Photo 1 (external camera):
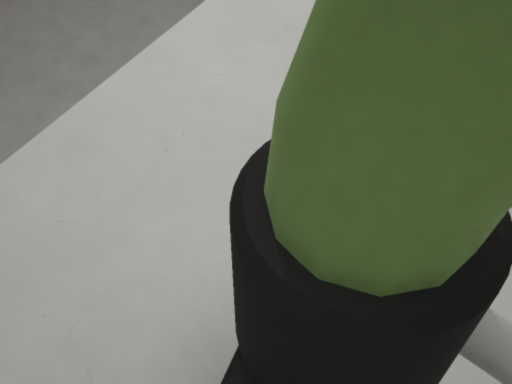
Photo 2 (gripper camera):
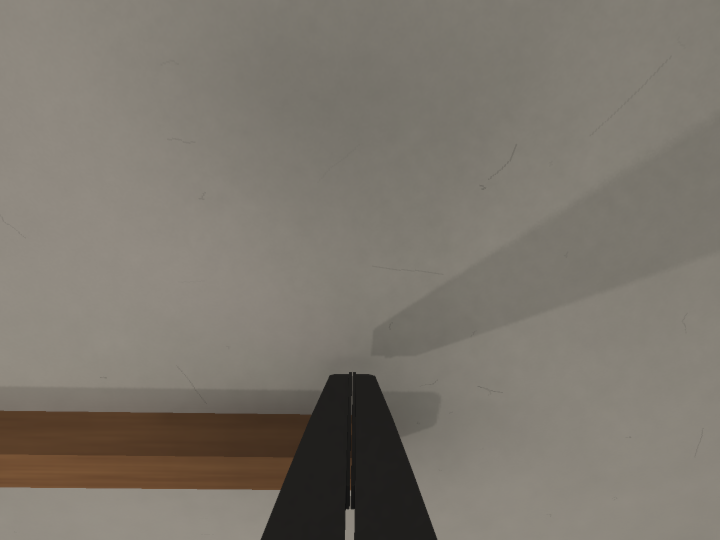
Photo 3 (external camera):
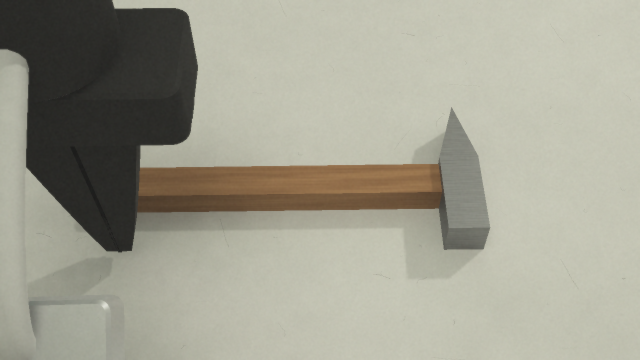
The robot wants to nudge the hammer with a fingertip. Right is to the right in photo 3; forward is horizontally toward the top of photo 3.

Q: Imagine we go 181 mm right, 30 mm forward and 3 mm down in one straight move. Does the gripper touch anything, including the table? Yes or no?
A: Yes
